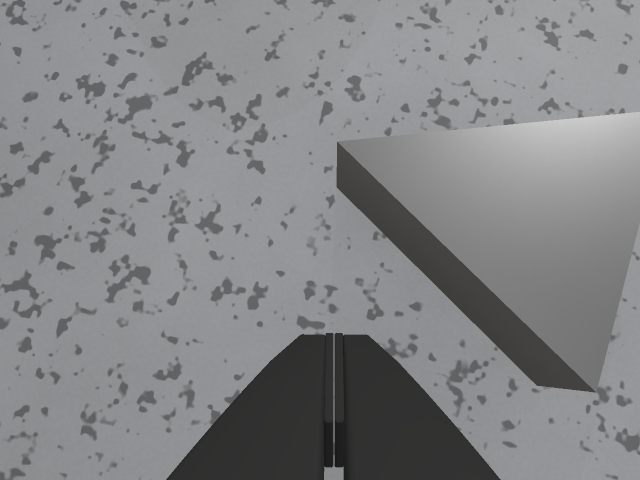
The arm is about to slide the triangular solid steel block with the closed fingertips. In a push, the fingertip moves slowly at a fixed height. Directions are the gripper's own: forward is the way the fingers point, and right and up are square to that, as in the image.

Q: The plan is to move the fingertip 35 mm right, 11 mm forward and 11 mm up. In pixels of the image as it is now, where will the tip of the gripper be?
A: [499, 282]

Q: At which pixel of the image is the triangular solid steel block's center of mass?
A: [507, 226]

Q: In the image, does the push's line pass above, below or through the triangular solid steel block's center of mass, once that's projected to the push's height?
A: Below it

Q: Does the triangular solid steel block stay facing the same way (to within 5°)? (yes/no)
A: no
